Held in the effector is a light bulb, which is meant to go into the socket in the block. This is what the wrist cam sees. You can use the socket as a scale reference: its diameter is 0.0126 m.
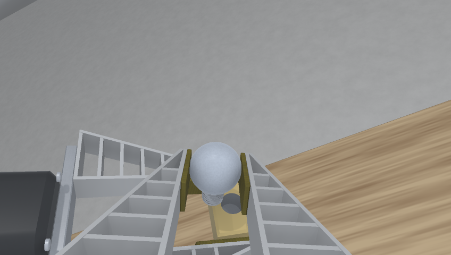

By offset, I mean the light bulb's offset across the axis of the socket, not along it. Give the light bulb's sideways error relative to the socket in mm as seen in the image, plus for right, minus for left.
-11.1 mm
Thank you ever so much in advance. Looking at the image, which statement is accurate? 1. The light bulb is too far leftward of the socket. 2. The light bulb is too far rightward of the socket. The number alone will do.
1
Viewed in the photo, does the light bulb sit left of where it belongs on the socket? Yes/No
Yes
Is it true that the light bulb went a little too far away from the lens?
Yes
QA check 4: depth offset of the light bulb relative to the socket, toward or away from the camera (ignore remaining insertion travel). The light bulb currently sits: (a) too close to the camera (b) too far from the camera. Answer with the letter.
b
